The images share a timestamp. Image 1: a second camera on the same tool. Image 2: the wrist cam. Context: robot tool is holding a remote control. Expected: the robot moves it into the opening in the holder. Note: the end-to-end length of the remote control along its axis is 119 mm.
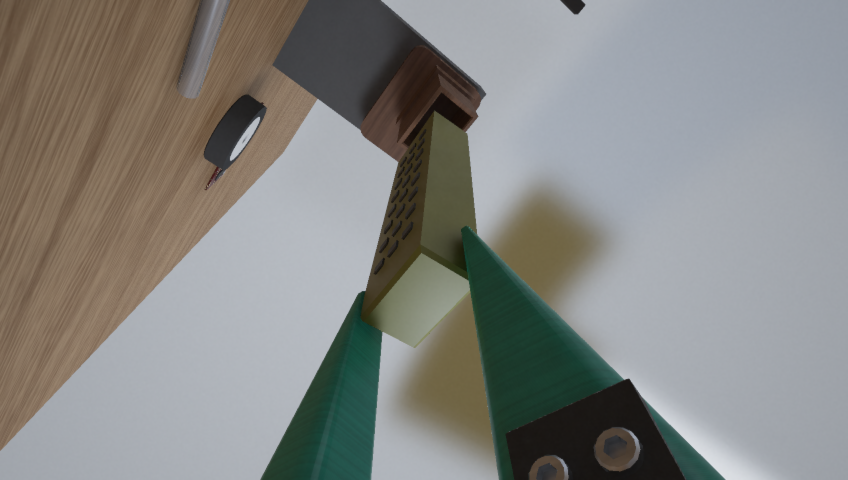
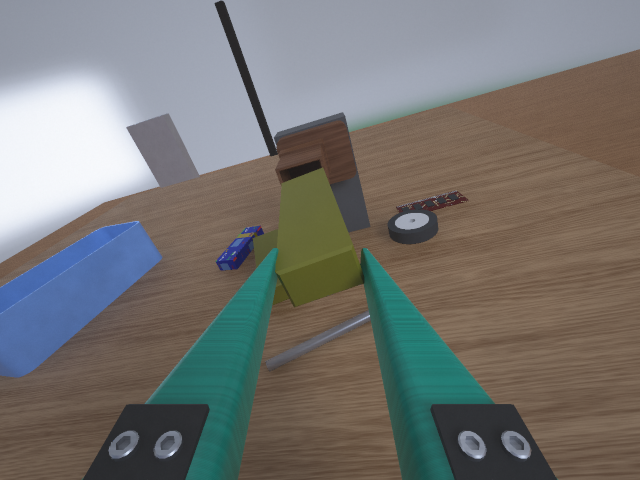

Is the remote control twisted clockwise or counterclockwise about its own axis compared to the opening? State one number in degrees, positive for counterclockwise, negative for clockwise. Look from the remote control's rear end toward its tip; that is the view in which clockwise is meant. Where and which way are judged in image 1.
+4
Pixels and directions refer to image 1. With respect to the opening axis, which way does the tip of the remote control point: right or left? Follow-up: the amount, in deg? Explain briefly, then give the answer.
Tip at (432, 147)
50 mm back along its center line: (427, 191)
If it were straight, that would be at (435, 183)
The difference has a component of 7.1 px left
At about 2.44 px/mm, that's 7.1 / 2.44 = 2.9 mm
Its rear end leans asin(2.9 / 50) = 3° that way, so its tip points right
Answer: 3 degrees right
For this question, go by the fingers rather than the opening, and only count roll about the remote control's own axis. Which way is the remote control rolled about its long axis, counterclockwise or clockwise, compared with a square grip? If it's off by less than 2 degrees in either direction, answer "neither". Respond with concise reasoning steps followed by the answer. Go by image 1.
Across its tip, its midline runs from (418, 138) to (446, 156)
Square in the fingers, that would run from (422, 133) to (441, 160)
So it's rolled about 20° counterclockwise
Answer: counterclockwise
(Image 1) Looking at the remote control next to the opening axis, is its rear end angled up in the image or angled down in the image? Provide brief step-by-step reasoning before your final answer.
Tip at (432, 147)
50 mm back along its center line: (427, 191)
If it were straight, that would be at (435, 183)
The difference has a component of 8.4 px down in the image
At about 2.29 px/mm, that's 8.4 / 2.29 = 3.7 mm
Its rear end leans asin(3.7 / 50) = 4° that way, so its tip points up in the image
Answer: down
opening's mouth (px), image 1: (437, 130)
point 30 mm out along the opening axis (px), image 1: (439, 146)
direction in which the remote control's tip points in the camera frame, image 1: [0.06, -0.55, 0.83]
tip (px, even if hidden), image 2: (307, 187)
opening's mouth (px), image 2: (302, 178)
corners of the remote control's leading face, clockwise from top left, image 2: (284, 183), (321, 169), (329, 190), (292, 203)
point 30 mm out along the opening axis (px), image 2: (300, 191)
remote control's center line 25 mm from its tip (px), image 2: (308, 198)
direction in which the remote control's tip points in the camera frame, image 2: [-0.09, -0.47, 0.88]
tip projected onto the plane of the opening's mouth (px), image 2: (308, 177)
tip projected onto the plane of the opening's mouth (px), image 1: (431, 135)
